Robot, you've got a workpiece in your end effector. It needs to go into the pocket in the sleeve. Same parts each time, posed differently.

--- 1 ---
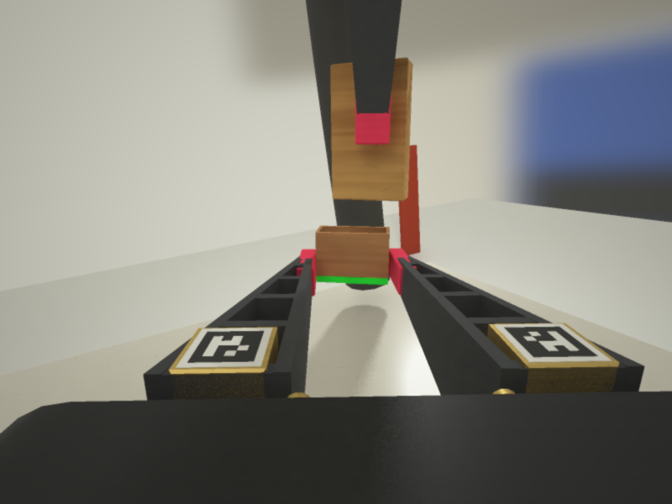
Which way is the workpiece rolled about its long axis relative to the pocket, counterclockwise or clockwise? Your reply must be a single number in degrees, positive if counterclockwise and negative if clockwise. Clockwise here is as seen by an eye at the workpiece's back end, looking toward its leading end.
-13

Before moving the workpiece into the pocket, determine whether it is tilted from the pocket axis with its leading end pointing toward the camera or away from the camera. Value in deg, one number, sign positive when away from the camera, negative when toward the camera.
-2

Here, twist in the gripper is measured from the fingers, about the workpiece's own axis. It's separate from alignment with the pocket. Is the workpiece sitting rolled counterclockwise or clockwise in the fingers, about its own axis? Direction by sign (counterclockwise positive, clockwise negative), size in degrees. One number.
-13

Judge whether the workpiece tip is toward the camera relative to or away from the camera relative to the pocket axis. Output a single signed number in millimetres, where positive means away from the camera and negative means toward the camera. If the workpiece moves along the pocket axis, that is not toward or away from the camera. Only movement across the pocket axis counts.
-16.0

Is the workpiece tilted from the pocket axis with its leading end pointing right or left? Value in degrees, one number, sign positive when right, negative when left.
0

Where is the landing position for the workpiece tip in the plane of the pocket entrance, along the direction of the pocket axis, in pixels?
[369, 238]

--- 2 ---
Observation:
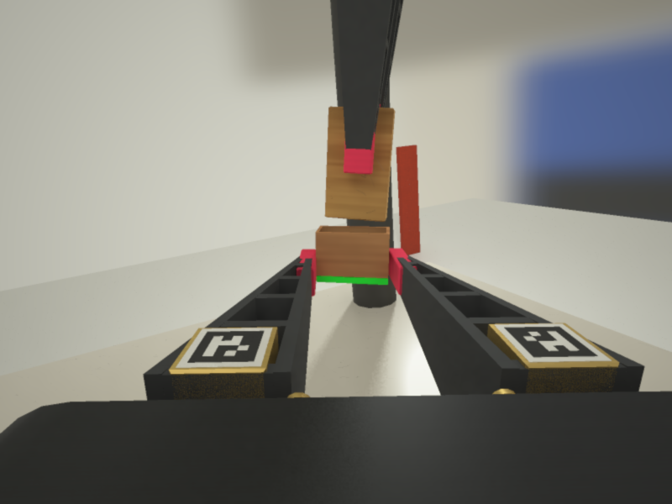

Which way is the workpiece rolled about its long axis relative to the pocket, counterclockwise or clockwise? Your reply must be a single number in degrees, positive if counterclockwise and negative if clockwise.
-4

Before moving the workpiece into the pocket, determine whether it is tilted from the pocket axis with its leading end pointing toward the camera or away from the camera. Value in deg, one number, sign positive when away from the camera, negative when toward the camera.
-1

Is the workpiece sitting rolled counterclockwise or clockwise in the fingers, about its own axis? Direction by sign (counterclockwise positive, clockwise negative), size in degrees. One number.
0

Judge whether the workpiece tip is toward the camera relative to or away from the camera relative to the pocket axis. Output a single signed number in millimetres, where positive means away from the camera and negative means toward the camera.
+11.6

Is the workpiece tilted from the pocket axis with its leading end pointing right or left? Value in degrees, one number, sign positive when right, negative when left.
-3

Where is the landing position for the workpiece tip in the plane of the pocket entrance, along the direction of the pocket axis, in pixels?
[355, 223]

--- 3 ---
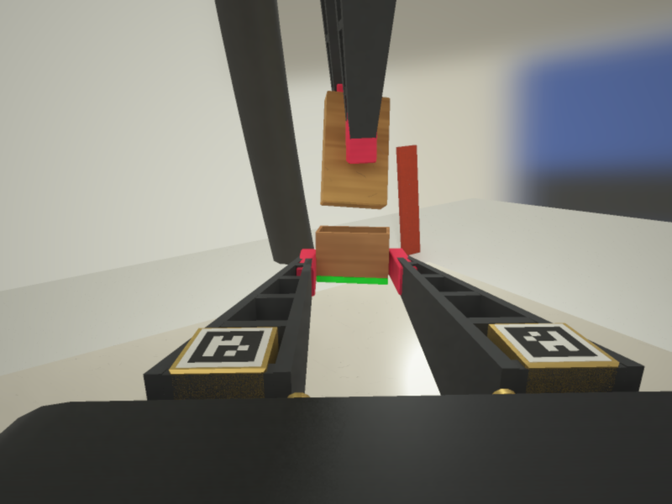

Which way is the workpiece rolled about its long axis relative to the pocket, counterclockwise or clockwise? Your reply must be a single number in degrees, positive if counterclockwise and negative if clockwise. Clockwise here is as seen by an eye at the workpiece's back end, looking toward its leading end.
+16

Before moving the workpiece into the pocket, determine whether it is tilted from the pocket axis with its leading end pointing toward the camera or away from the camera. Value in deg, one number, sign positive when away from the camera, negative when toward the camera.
-21

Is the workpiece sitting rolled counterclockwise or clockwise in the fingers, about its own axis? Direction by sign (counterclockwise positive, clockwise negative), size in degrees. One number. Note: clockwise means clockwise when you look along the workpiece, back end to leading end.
-2

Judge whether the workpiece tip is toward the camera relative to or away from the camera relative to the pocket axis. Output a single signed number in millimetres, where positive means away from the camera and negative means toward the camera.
+0.1

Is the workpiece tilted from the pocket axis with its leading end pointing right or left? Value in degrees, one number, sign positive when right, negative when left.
-2

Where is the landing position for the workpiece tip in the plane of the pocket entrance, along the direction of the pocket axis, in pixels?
[353, 229]

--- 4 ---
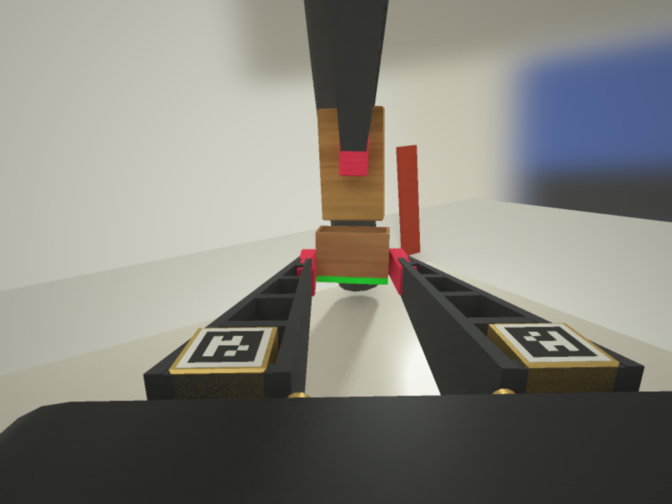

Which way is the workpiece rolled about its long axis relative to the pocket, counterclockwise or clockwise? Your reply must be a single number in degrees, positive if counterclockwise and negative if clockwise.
-4

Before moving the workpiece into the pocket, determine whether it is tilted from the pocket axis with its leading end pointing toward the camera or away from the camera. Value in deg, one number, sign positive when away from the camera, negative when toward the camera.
0

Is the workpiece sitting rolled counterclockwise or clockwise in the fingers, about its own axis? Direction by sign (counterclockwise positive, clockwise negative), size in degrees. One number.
-4

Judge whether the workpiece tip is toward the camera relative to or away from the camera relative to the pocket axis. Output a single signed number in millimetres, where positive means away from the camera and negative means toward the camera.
+10.3

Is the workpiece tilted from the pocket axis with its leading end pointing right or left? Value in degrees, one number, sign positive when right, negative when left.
+2

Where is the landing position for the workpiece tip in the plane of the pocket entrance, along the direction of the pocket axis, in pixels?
[353, 224]

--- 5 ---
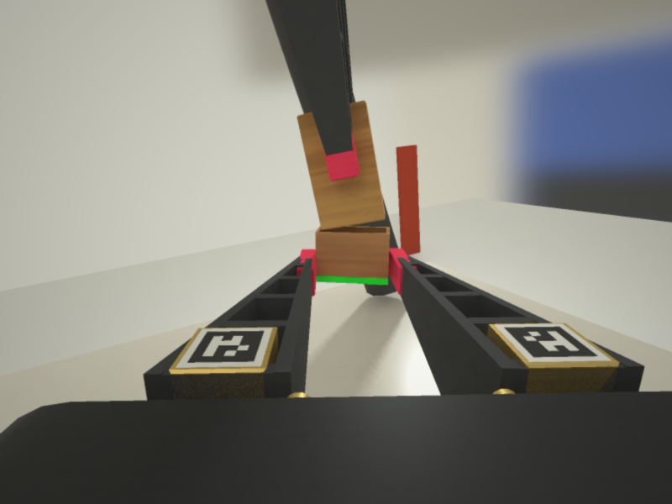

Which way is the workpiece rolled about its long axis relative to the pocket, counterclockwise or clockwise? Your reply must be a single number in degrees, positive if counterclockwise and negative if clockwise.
0

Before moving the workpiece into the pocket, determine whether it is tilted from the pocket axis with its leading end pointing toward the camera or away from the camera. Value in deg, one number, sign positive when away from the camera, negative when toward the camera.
-1

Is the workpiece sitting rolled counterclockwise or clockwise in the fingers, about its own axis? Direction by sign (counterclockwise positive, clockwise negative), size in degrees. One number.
0

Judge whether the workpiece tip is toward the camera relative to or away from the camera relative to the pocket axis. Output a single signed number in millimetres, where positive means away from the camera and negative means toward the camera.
-0.3

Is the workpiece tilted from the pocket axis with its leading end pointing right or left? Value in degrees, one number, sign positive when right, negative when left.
+11

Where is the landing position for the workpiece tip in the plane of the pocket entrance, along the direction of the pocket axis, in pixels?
[353, 229]

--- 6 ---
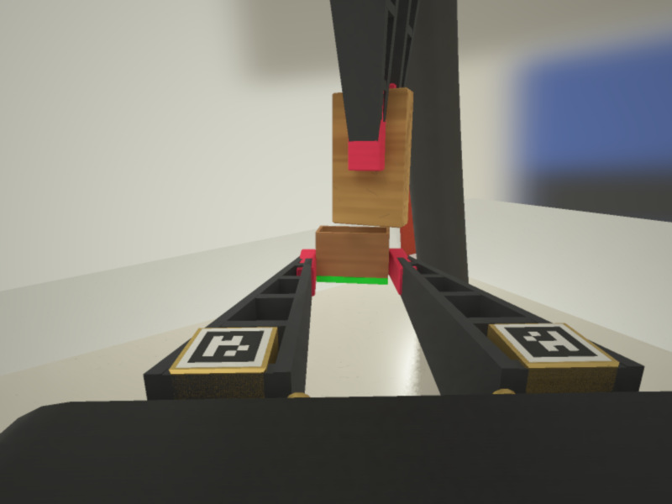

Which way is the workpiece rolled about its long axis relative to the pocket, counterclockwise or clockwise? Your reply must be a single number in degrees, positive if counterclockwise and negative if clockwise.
-17

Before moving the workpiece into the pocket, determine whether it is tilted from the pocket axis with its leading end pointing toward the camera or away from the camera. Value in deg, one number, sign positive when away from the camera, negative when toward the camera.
-3

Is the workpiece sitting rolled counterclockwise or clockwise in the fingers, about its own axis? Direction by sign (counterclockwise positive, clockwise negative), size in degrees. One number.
0

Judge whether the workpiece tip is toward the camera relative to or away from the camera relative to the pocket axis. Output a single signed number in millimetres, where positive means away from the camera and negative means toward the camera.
-18.1

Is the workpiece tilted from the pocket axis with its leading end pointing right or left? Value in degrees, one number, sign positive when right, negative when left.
0

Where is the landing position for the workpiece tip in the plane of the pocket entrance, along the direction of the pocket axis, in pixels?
[369, 240]

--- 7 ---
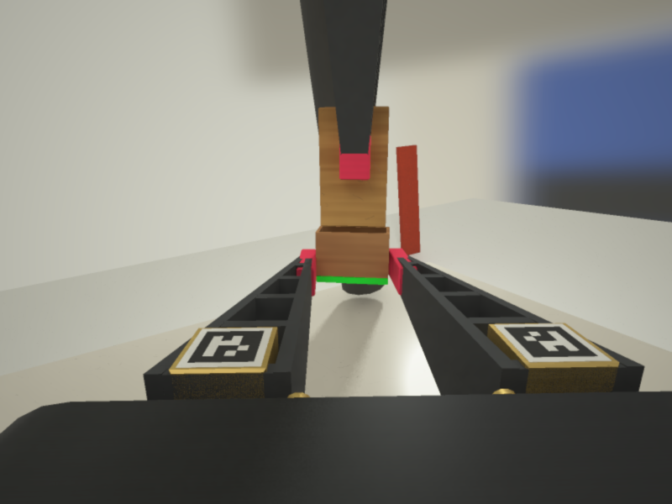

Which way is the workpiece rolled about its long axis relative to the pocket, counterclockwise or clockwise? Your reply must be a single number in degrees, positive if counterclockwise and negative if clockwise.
0

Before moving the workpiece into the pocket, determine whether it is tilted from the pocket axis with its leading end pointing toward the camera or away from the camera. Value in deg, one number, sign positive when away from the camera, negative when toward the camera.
0

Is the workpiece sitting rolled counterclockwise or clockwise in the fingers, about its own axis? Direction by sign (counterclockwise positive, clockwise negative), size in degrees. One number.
0

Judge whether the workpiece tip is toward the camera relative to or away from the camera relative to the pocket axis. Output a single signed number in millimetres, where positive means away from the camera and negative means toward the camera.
-0.4

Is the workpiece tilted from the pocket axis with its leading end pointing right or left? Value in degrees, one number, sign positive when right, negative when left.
0

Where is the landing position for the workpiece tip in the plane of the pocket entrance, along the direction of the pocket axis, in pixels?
[353, 229]

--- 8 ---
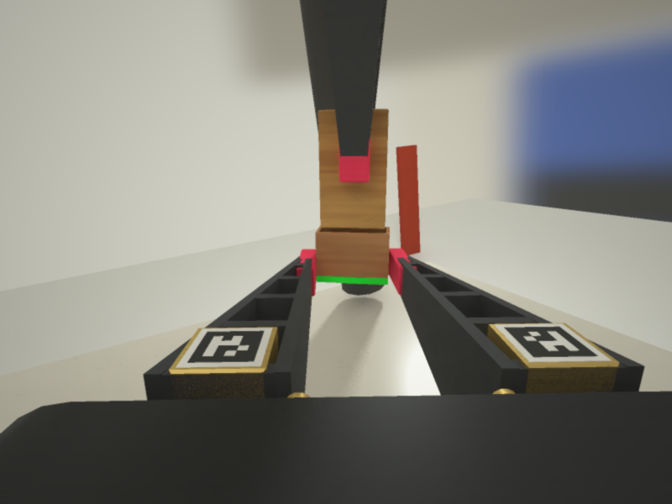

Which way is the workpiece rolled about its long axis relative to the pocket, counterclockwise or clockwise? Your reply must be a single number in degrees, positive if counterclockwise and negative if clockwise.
0

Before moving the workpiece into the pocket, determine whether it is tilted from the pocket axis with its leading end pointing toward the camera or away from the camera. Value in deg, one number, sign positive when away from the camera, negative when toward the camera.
0

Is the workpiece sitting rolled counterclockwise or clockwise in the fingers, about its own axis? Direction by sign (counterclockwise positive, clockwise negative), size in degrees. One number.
0

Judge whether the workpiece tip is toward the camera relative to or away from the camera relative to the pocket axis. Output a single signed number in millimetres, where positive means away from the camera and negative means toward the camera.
0.0

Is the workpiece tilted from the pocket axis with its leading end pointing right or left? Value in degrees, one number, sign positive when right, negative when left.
0

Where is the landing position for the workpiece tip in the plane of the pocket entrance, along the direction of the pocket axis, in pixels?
[353, 229]
